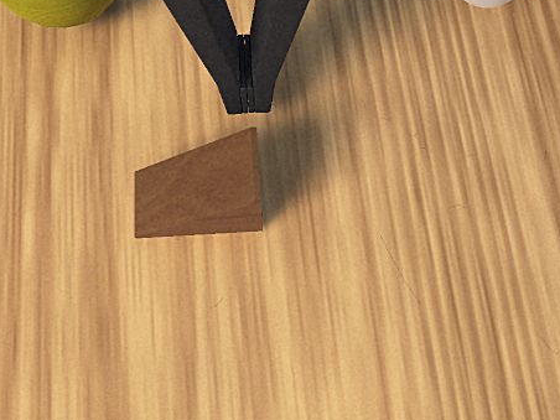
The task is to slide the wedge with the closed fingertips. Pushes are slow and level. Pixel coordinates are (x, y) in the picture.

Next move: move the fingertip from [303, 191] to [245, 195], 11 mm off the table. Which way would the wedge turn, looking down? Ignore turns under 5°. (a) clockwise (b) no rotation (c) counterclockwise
b
